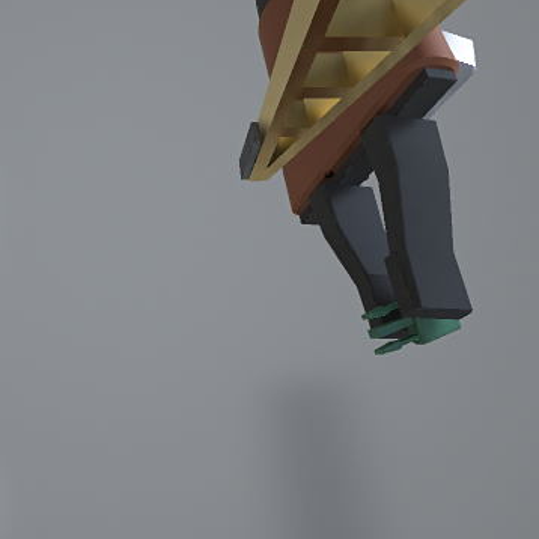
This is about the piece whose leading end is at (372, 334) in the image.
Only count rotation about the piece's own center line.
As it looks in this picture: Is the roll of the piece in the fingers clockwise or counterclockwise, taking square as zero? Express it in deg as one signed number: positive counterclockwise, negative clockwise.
-20
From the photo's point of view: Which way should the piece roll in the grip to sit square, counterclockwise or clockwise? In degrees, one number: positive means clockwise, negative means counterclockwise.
-20
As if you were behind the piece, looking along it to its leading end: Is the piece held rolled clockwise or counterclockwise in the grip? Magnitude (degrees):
20° counterclockwise
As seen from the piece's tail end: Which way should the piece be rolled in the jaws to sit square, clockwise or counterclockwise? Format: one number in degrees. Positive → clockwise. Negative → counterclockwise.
20
